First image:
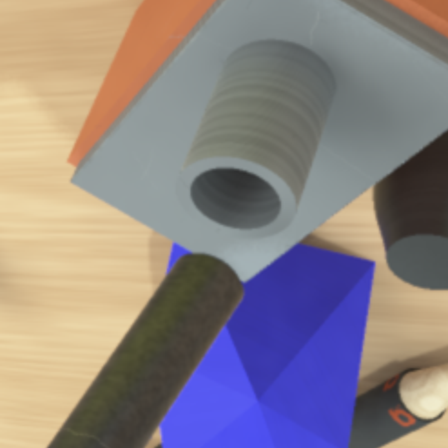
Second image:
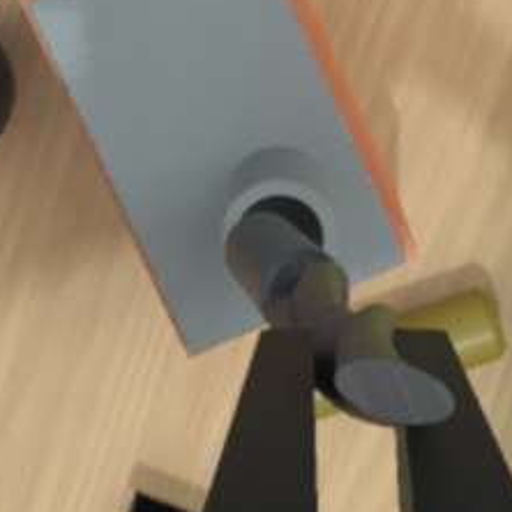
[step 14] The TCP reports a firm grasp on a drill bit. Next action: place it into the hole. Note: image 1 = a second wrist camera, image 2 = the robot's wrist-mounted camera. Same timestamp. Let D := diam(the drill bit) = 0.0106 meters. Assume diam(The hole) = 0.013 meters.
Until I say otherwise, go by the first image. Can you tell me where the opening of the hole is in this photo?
(234, 199)

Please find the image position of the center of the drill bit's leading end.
(212, 274)

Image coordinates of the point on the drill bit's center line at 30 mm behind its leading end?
(106, 432)

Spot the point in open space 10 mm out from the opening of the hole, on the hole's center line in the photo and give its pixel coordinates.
(215, 252)

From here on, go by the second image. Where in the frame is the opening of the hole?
(279, 238)

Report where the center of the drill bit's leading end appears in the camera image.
(261, 249)

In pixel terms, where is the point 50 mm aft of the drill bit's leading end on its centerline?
(321, 313)

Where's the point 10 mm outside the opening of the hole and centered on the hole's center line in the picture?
(279, 257)

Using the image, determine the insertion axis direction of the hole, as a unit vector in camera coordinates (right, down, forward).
[0.00, -0.08, 1.00]

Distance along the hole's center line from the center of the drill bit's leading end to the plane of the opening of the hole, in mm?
11.7 mm

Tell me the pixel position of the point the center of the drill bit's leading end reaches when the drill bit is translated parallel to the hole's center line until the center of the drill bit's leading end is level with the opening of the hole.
(262, 227)

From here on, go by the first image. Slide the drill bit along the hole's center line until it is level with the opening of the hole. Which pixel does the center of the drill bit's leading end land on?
(234, 213)

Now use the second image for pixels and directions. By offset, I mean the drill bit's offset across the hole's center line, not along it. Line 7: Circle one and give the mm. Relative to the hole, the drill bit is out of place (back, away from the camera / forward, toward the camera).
Forward, toward the camera, 1.7 mm

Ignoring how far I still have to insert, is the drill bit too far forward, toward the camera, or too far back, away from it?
It's too far forward.

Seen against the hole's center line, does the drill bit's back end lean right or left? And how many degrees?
right, 8 degrees

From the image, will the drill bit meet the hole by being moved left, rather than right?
No

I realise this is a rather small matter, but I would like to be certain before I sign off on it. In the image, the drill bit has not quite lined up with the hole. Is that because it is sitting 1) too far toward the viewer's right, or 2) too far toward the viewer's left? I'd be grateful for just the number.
2

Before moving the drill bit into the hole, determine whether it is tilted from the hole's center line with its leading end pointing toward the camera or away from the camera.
away

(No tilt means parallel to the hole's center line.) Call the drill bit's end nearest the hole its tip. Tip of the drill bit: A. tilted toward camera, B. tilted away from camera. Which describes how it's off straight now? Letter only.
B

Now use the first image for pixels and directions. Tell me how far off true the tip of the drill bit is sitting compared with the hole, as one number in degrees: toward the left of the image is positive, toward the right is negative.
-11°

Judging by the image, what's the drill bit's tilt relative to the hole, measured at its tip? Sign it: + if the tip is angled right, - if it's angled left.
11°
